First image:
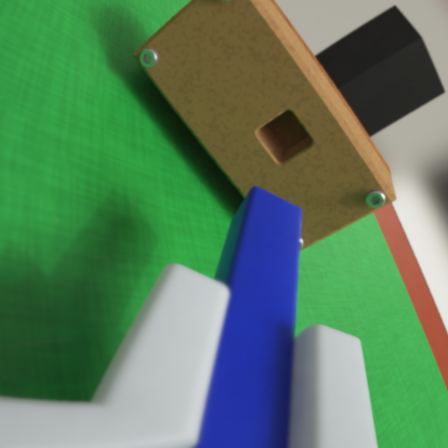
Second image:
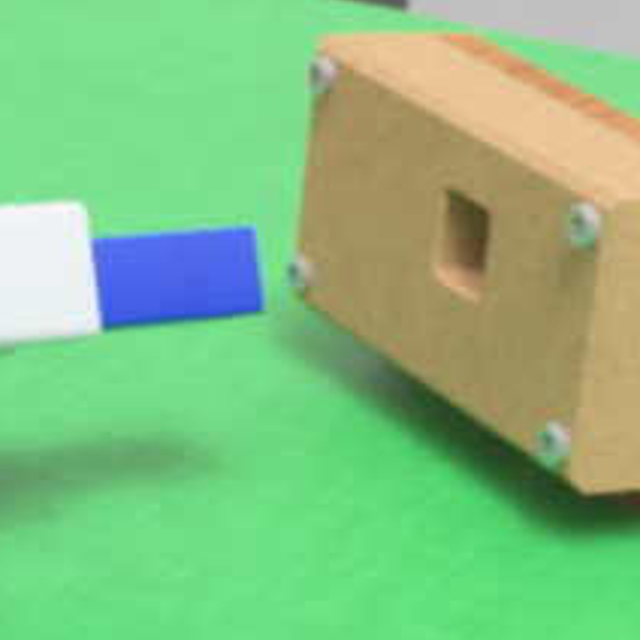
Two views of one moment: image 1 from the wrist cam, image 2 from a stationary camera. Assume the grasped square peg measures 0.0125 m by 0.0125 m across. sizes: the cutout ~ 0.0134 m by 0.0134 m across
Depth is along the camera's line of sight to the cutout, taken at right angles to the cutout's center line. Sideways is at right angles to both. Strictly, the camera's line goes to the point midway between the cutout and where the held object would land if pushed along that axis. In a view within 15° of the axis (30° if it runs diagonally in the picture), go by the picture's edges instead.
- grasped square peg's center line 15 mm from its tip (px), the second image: (146, 281)
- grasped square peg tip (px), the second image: (236, 273)
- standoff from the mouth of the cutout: 39.7 mm
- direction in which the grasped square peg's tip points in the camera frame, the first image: [0.02, -0.52, 0.85]
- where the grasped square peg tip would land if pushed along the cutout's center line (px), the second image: (476, 263)
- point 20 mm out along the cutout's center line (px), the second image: (343, 248)
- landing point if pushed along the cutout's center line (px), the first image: (289, 152)
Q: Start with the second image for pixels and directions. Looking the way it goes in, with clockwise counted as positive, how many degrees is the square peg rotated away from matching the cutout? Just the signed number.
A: -23.7
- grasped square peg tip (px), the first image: (265, 217)
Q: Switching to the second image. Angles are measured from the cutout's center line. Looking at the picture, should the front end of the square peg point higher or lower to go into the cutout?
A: lower
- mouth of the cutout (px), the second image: (461, 243)
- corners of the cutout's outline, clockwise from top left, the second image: (445, 187), (490, 213), (478, 300), (434, 273)
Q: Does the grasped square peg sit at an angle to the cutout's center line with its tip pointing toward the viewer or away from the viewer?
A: away
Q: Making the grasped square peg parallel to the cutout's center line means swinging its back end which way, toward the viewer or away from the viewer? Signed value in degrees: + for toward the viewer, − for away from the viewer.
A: -6.2
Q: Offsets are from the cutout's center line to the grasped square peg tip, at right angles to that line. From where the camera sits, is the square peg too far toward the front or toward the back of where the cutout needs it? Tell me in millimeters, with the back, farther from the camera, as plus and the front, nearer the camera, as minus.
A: -4.0 mm
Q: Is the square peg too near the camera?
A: Yes
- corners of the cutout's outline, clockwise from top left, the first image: (254, 132), (289, 108), (314, 143), (280, 165)
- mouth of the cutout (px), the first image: (284, 137)
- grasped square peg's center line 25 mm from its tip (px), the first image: (250, 303)
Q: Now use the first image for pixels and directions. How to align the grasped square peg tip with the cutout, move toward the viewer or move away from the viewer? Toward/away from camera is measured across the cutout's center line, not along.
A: toward
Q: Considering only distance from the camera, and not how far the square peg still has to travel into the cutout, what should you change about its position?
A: Move it closer to the camera
